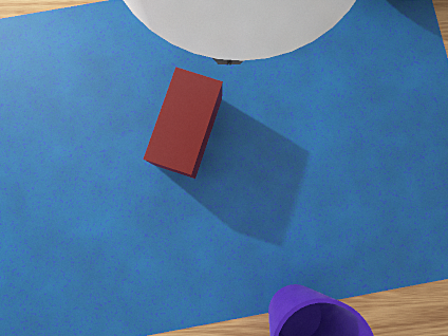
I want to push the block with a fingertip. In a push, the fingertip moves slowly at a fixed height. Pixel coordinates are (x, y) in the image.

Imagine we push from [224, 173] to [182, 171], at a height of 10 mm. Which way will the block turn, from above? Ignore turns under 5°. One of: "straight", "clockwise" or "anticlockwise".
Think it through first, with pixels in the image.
In the image, it goes mostly left.
The center of mass is at [186, 126].
The push's line passes below the center of mass.
Pushing left, below the center of mass, turns it clockwise.
Answer: clockwise
